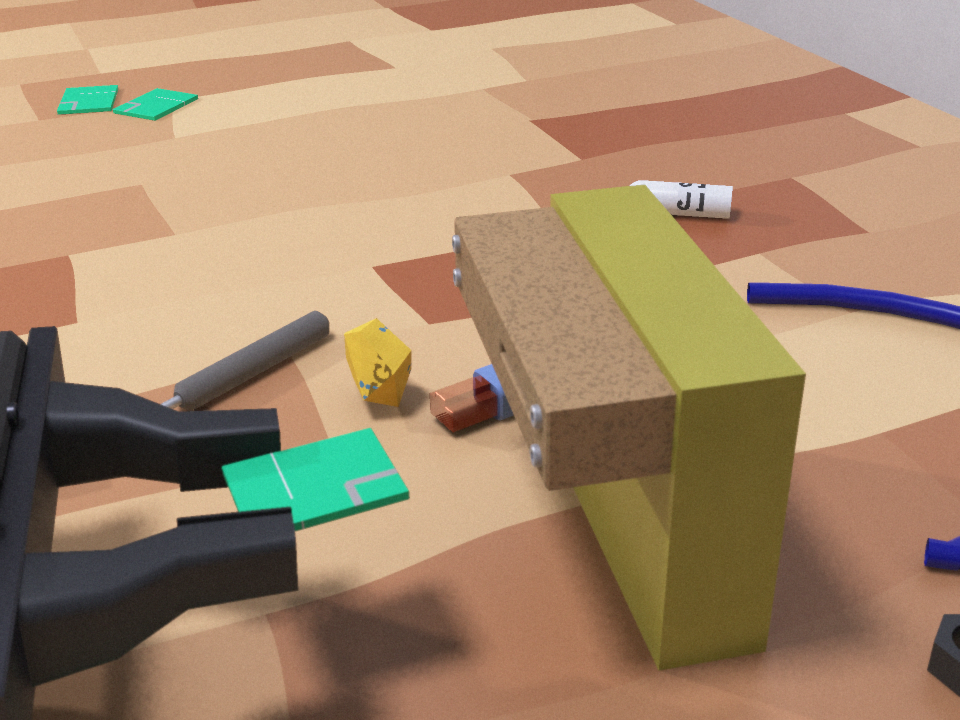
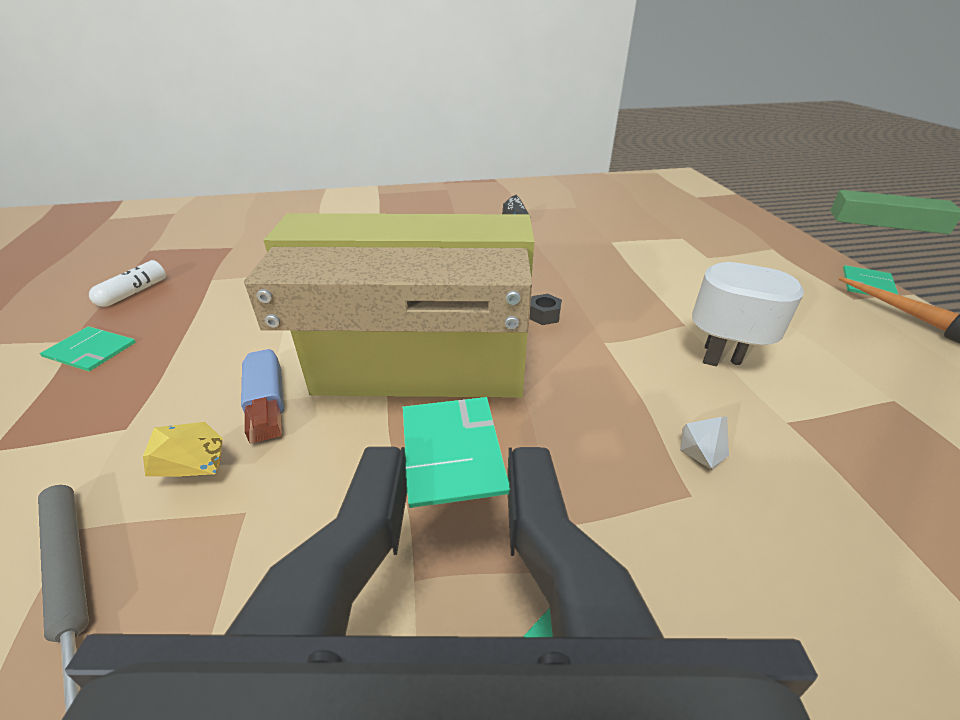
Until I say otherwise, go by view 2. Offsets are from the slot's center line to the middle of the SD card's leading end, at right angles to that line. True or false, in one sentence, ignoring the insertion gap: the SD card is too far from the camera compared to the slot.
True, it is too far from the camera.
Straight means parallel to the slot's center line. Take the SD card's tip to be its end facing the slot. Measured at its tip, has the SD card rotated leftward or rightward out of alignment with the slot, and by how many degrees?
Leftward, 10.3°
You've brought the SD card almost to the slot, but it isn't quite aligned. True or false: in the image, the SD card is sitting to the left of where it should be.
False
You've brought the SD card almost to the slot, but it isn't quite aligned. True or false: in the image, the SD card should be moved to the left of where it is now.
True
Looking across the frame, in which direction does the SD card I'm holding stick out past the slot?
To the right.
